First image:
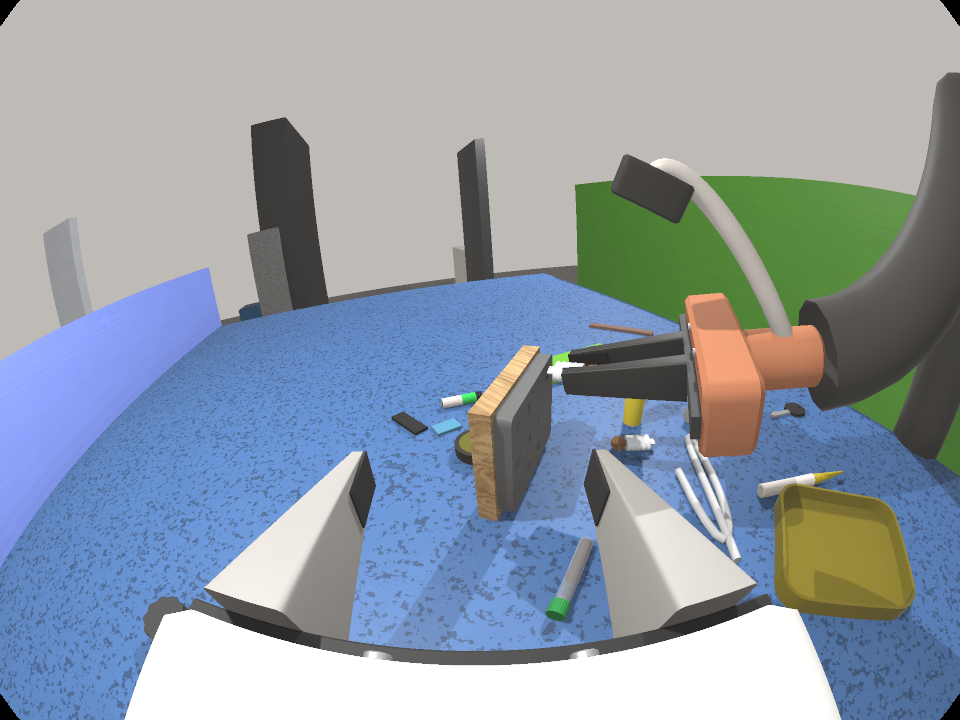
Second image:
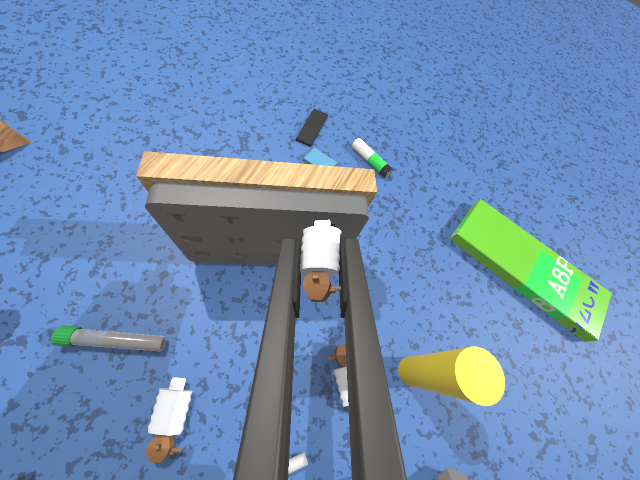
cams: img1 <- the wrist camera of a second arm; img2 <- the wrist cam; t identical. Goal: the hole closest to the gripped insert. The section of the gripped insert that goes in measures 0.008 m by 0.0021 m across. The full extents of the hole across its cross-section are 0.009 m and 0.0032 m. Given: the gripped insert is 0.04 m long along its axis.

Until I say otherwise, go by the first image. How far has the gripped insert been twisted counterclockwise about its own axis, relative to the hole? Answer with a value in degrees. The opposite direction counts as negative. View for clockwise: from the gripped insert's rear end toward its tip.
+18
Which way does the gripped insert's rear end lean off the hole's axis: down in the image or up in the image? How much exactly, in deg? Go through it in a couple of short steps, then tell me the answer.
Tip at (548, 370)
10 mm back along its center line: (560, 371)
If it were straight, that would be at (561, 371)
The difference has a component of 0.3 px up in the image
At about 1.36 px/mm, that's 0.3 / 1.36 = 0.2 mm
Its rear end leans asin(0.2 / 10) = 1° that way, so its tip points down in the image
So: Up, 1°
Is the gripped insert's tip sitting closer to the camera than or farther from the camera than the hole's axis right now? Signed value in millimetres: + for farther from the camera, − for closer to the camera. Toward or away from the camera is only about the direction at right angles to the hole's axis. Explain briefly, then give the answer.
The first image: tip at (548, 370), hole at (546, 377)
The second image: tip at (322, 220), hole at (326, 225)
Let g be the gap along the axis, d the offset away from the first image's camera, and s the offset downward in the first image
s ≈ -5.6 mm
In the first image it looks 0.6 mm out along the axis: 0.98 g + 0.21 d = 0.6
In the second image it looks -1.9 mm across the axis (right is positive): 0.8 d - 0.6 s = -1.9
Solving: g = 2.0 mm, d = -6.6 mm
So: -6.6
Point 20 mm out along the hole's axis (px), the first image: (572, 380)
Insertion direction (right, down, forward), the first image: [-0.92, -0.09, 0.39]
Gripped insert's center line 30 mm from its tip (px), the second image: (318, 279)
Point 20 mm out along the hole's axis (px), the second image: (328, 261)
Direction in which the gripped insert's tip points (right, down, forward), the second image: [0.07, -0.87, 0.49]
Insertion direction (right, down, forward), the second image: [-0.02, -0.91, 0.41]
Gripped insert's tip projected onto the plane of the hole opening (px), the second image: (322, 217)
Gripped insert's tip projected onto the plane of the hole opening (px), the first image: (545, 370)
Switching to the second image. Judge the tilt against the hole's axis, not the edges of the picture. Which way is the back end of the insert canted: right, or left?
It's canted left.
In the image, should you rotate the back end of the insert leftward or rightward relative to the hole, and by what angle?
Rightward, 5°
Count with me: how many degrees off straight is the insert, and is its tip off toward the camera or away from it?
5 degrees, away from the camera.
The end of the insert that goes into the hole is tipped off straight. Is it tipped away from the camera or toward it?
away
